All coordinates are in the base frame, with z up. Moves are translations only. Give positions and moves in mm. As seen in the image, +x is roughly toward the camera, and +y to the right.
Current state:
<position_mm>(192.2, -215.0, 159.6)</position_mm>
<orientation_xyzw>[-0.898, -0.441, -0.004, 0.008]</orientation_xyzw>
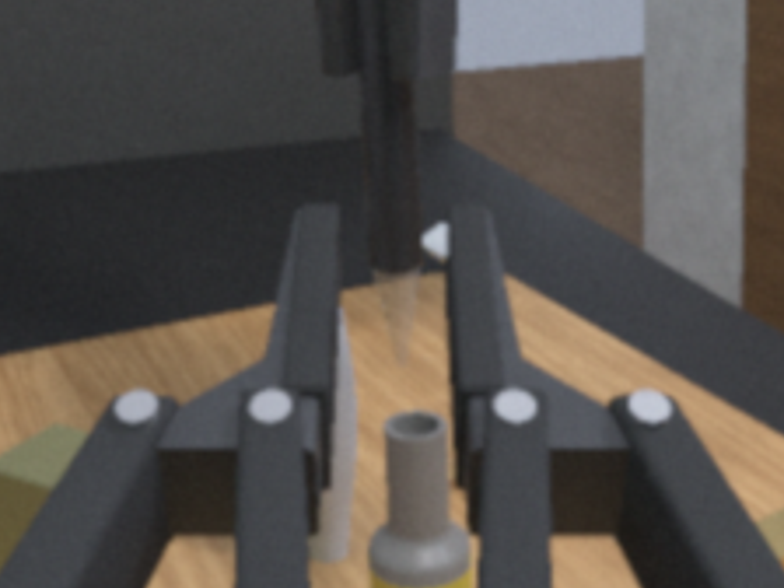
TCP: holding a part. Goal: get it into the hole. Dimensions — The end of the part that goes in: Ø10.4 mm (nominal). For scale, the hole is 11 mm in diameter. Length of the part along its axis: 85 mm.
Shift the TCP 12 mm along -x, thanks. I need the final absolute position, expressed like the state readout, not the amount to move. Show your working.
Now at (192.2, -215.0, 159.6)
Move by (-12.0, 0.0, 0.0)
x: 192.2 - 12.0 = 180.2
y: -215.0 + 0.0 = -215.0
z: 159.6 + 0.0 = 159.6
Final answer: (180.2, -215.0, 159.6)
